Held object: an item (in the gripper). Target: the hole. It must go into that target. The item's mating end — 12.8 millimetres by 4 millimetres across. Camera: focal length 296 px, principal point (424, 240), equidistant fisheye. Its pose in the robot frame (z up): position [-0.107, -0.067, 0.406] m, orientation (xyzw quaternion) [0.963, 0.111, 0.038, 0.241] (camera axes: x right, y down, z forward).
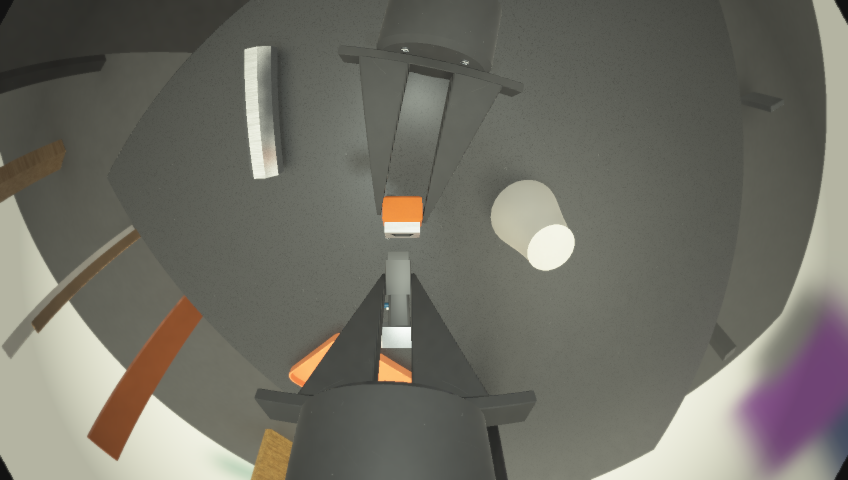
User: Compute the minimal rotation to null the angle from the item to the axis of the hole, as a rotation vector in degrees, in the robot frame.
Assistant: [-9, -2, 0]

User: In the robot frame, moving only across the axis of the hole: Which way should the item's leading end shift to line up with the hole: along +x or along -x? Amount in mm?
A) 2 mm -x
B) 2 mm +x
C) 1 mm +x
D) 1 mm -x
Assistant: B

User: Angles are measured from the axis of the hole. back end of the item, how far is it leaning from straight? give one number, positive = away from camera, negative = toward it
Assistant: +9°

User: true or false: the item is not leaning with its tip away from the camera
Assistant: true

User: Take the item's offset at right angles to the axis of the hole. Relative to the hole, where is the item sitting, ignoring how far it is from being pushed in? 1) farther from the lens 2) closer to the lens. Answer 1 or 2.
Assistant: 1

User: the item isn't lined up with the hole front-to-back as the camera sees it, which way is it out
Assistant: back, away from the camera

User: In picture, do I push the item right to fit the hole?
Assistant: Yes

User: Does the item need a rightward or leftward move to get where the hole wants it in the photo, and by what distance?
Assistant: Rightward, 3 mm

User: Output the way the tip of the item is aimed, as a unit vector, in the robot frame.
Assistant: [-0.20, 0.80, -0.57]

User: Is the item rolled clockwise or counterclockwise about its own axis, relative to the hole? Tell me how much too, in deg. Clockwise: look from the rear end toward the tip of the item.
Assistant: 2° counterclockwise

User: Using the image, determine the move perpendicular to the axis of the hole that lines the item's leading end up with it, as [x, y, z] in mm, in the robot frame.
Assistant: [1.9, 4.7, 4.2]

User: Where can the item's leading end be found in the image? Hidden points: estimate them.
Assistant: (398, 251)

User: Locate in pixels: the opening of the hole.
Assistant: (402, 235)

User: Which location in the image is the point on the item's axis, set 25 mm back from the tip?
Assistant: (398, 291)

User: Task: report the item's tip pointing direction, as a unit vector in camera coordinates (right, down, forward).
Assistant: [-0.02, -0.99, 0.12]

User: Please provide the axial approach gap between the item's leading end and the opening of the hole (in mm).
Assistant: 9

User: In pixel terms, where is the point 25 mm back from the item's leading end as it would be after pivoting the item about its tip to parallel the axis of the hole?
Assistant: (398, 290)

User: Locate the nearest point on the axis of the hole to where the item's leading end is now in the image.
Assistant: (402, 249)

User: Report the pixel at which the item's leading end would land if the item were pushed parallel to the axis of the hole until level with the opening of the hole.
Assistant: (398, 237)

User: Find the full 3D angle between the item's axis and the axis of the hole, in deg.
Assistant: 9
